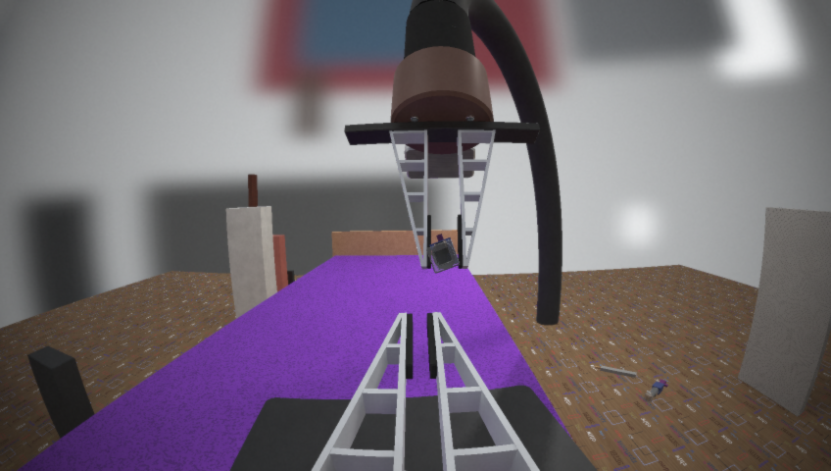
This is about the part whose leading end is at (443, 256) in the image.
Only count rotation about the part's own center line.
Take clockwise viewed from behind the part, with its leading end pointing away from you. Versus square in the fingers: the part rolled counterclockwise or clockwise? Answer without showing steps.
Clockwise
